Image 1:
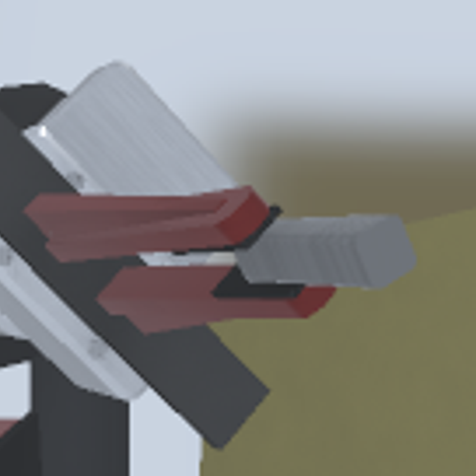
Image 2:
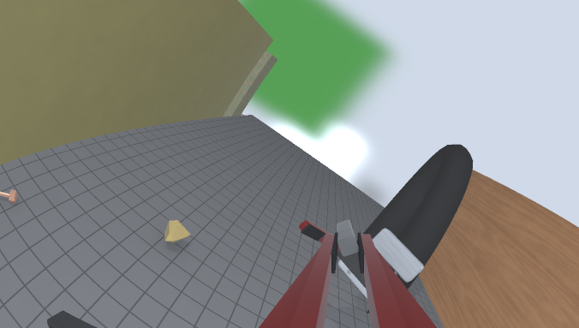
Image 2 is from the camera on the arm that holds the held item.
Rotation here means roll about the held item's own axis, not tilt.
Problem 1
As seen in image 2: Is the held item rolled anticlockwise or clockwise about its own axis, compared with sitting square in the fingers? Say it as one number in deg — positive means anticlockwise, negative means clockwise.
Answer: 19

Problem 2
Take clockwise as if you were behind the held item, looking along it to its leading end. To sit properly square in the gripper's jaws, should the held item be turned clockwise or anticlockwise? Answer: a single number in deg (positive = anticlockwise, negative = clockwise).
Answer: -19

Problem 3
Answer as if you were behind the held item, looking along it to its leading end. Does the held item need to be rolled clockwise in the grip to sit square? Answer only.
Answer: yes
